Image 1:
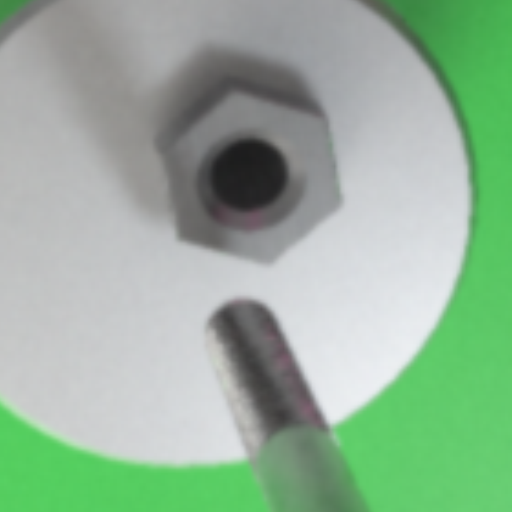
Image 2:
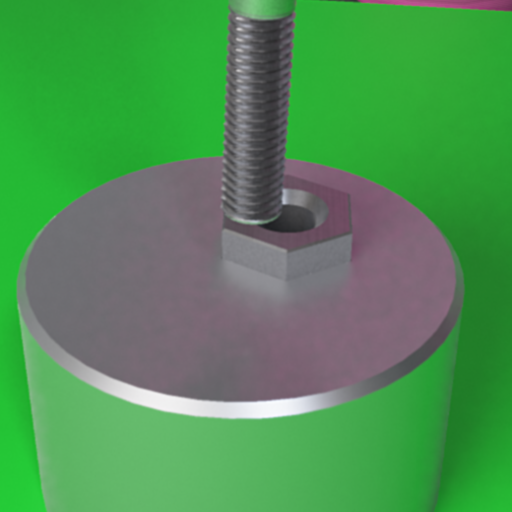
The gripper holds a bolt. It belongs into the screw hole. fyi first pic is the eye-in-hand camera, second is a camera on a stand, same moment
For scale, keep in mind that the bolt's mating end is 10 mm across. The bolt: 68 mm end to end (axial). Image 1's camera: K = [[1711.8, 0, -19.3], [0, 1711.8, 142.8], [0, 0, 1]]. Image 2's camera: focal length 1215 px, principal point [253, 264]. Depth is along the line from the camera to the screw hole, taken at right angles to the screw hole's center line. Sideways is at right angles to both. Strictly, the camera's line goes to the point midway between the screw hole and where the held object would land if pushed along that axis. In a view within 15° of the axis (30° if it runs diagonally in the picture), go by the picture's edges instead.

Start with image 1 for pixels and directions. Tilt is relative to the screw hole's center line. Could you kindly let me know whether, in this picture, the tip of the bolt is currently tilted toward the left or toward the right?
The tip is tilted toward the left.
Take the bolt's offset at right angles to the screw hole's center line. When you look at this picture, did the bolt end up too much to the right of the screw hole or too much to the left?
left
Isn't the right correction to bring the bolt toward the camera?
Yes
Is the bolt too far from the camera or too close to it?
Too far from the camera, by 15.0 mm.
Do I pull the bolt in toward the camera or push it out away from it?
Pull it in toward the camera, 15.0 mm.
